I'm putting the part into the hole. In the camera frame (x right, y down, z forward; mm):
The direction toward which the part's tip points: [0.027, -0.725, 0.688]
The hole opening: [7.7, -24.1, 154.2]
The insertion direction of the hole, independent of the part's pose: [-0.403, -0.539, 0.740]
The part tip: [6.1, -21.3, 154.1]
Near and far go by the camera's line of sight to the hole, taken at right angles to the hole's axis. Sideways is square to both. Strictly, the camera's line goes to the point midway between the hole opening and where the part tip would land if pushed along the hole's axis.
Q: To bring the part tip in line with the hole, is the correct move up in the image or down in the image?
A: up
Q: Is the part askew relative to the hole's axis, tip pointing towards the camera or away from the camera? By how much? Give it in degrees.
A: 9° away
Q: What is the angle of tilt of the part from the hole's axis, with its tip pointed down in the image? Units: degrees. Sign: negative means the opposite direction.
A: -26
